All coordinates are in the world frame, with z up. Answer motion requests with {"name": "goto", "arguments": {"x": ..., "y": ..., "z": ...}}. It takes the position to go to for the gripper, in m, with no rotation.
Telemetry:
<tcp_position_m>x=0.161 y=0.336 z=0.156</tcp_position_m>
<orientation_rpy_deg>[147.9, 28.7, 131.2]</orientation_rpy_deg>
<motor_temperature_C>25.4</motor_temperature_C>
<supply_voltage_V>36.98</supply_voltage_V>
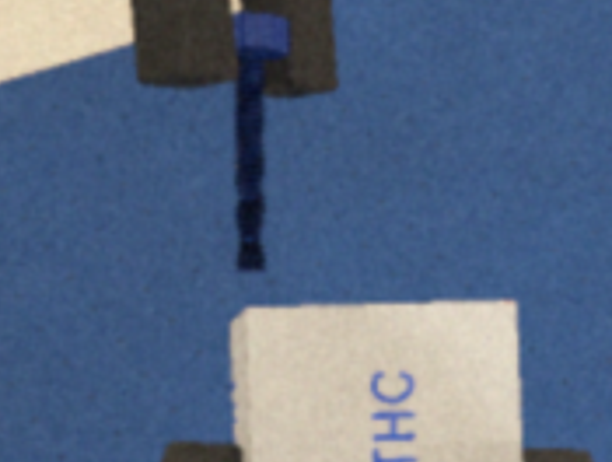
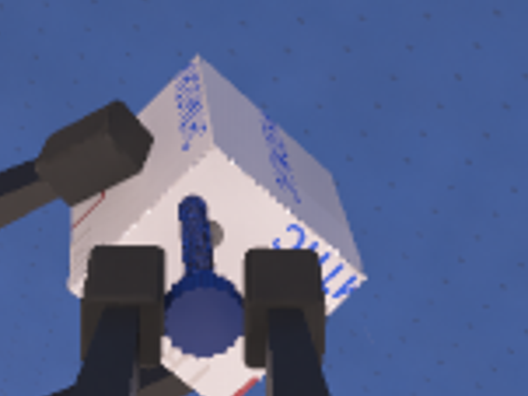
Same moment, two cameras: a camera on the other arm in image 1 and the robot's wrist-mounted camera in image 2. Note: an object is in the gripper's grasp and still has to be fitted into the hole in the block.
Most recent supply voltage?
36.98 V
